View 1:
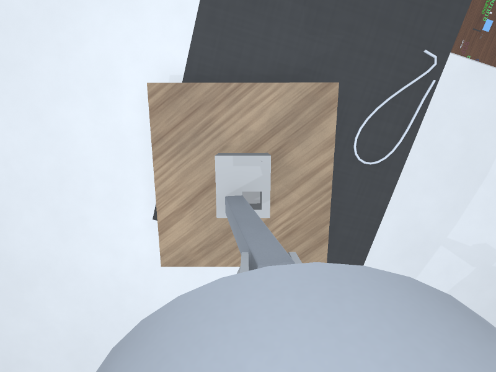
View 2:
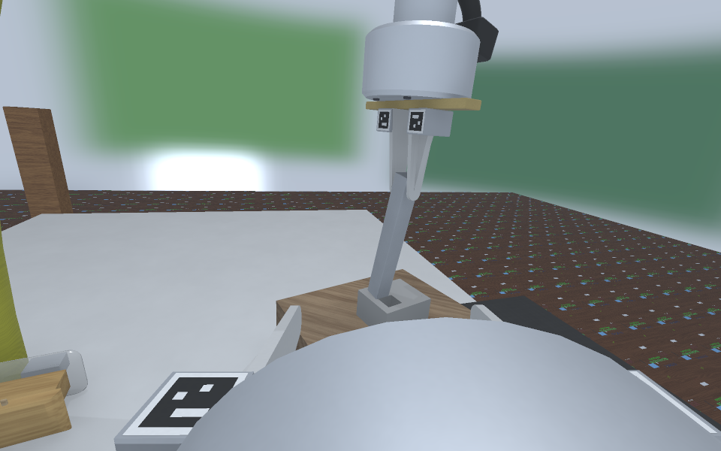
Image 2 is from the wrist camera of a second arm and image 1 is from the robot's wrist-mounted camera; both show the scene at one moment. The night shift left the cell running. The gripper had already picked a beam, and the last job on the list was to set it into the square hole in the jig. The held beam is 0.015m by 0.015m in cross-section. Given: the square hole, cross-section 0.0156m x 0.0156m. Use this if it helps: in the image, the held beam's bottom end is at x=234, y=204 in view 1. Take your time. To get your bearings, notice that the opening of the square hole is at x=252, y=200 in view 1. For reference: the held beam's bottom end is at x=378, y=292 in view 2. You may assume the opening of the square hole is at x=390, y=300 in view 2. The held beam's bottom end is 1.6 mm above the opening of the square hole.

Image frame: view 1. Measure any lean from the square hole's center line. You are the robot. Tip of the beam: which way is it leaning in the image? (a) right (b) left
b
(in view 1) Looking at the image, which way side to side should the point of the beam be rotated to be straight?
Right
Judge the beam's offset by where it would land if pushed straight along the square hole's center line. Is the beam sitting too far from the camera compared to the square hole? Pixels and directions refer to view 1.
Yes
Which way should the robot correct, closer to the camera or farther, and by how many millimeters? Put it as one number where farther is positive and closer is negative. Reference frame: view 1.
-3.4 mm
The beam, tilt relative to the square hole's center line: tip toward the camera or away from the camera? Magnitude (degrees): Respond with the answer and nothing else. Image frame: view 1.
Away, 1°
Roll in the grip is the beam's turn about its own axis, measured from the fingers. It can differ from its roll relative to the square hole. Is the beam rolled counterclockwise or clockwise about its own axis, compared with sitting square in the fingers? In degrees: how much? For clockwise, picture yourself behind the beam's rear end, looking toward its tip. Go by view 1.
0°
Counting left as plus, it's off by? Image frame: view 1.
14.6 mm
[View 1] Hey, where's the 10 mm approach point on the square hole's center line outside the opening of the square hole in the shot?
x=252, y=204
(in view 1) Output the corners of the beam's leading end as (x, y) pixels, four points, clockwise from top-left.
x=225, y=196, x=243, y=195, x=243, y=212, x=225, y=213
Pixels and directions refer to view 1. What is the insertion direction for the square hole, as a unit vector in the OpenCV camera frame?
[0.00, -0.20, 0.98]
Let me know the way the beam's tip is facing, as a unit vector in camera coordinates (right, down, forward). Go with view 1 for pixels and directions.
[-0.19, -0.19, 0.96]
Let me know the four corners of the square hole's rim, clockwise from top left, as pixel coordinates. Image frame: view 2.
x=377, y=298, x=391, y=294, x=402, y=302, x=388, y=307
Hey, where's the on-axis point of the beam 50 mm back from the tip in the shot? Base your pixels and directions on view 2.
x=389, y=247
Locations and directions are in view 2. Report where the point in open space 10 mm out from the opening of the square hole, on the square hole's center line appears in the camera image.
x=391, y=291
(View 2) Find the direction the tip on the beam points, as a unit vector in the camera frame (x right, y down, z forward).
[-0.18, 0.88, 0.44]
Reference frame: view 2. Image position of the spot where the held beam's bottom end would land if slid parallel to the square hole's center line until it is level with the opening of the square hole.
x=377, y=294
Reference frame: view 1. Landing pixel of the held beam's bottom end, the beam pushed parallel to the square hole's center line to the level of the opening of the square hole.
x=234, y=204
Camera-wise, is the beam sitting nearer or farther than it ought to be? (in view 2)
farther
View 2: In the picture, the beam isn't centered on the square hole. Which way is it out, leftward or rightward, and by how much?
Leftward, 11.7 mm
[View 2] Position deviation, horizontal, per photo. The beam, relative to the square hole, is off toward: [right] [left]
Left
